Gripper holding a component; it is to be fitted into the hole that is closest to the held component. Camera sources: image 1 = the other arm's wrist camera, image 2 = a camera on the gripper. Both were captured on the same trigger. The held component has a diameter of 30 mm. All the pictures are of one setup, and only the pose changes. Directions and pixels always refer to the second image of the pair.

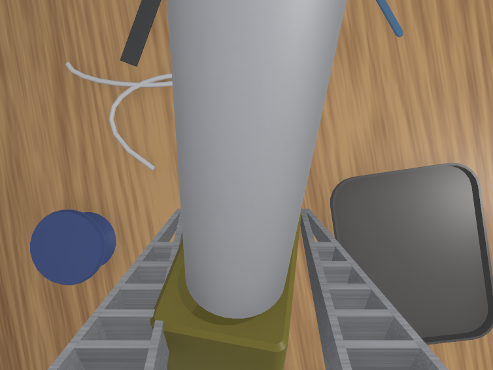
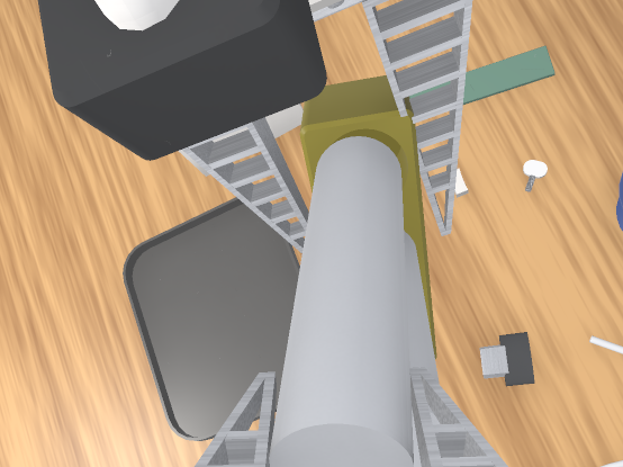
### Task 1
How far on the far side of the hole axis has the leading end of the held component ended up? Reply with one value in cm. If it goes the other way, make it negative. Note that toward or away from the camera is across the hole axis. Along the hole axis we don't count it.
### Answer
0.10

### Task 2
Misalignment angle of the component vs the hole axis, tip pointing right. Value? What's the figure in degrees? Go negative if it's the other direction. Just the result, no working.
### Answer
3

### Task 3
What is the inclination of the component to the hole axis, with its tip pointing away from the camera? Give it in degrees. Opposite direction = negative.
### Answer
-4
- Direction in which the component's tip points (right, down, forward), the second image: [0.05, -0.68, 0.74]

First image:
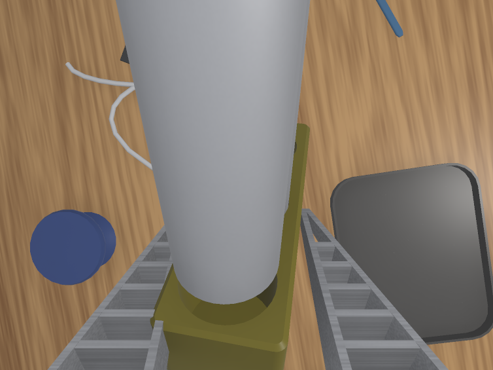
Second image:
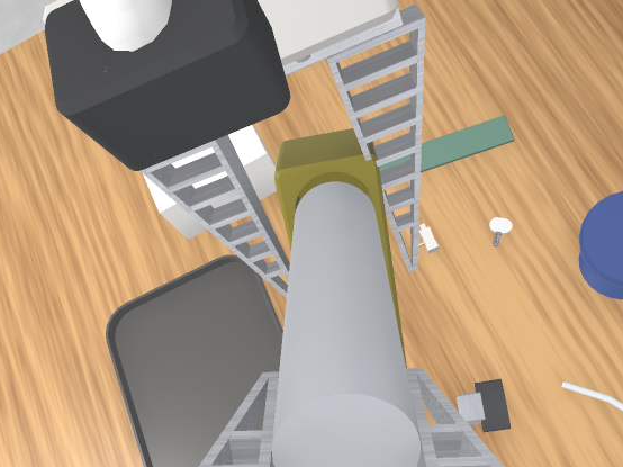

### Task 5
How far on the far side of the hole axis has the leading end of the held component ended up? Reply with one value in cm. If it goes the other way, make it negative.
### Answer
0.00

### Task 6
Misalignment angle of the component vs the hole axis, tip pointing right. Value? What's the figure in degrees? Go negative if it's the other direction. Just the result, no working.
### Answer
0

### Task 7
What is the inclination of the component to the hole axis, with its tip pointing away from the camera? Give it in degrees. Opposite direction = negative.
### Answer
0
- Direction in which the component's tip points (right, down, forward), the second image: [-0.02, -0.53, 0.85]

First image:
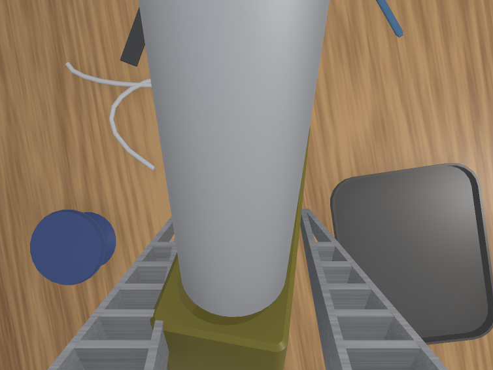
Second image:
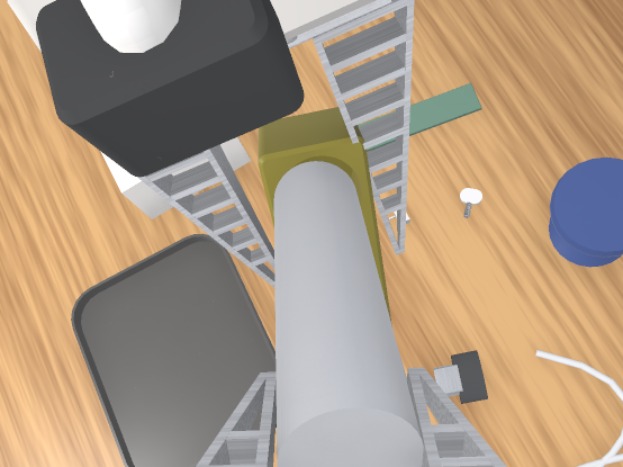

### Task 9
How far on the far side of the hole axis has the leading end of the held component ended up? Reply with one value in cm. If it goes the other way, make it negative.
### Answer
-0.16

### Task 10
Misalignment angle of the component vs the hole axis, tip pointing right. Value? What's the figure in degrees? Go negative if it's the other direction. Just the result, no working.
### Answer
1

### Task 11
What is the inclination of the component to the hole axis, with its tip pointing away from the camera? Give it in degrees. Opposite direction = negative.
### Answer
-2
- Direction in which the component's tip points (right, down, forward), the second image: [-0.09, -0.60, 0.80]
